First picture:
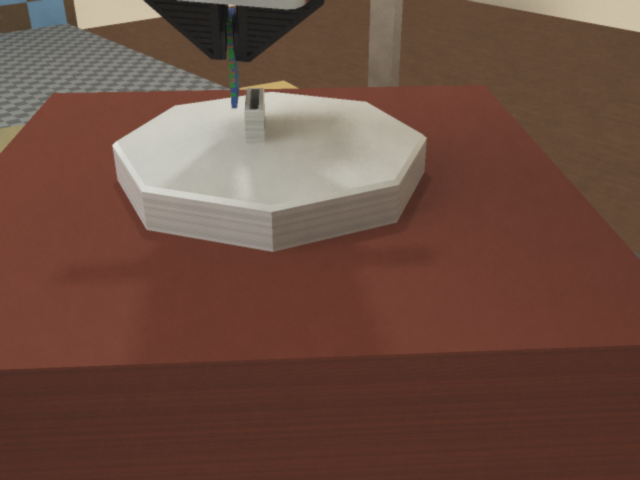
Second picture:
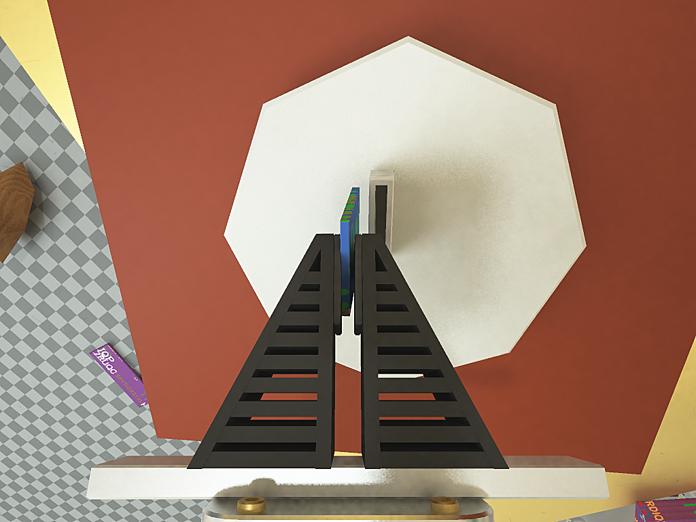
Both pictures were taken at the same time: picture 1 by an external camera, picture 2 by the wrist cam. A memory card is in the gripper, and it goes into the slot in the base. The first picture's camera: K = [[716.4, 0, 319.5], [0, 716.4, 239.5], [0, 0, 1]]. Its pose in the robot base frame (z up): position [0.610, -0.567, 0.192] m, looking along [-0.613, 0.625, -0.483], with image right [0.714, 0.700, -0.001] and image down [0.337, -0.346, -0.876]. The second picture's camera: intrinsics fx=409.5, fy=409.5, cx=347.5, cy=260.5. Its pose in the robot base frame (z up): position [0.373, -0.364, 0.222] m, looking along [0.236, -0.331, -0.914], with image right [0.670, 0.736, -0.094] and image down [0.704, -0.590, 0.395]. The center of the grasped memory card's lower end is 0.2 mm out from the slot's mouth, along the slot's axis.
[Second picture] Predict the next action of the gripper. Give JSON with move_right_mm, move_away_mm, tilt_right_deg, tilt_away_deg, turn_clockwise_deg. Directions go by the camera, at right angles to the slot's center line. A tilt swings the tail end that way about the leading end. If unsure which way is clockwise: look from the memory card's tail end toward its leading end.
{"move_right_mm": 7.3, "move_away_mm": -0.9, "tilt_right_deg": 0, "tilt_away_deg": 0, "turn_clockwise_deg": 0}
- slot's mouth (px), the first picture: (254, 98)
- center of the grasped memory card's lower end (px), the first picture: (235, 98)
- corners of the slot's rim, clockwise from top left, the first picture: (250, 89), (259, 89), (258, 109), (249, 109)
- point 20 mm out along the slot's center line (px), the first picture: (252, 47)
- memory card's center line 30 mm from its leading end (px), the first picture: (230, 19)
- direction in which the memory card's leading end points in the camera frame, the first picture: [0.00, 0.88, 0.48]
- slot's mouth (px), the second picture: (380, 227)
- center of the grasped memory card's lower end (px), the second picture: (355, 226)
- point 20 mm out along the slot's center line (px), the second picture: (378, 252)
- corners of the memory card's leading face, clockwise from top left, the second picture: (352, 187), (359, 187), (358, 263), (352, 263)
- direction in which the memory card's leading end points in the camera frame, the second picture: [0.09, -0.40, 0.91]
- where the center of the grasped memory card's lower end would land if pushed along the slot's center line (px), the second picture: (355, 226)
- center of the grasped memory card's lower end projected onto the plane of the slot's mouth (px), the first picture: (235, 99)
